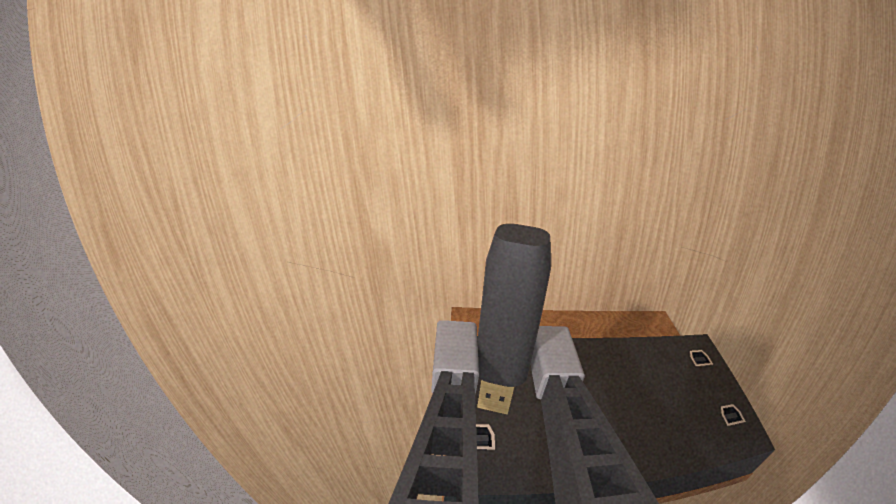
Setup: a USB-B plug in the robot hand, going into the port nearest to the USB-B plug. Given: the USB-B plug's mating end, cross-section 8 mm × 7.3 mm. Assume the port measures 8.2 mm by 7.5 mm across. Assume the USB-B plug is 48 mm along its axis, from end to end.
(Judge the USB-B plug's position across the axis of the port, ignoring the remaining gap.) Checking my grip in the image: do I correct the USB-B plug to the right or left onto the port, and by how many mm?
Left, 2.7 mm

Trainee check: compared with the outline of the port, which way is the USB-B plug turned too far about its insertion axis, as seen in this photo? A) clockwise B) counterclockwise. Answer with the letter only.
A

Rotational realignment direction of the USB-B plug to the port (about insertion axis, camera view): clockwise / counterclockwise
counterclockwise

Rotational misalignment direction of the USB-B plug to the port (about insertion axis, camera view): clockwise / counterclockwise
clockwise

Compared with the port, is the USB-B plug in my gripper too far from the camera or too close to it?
It's too close to the camera.

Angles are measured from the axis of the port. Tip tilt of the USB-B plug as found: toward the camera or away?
As found, the tip is tilted 3° toward the camera.

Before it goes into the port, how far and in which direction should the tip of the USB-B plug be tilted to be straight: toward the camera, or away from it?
3° away from the camera

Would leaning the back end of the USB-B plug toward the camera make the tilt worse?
No
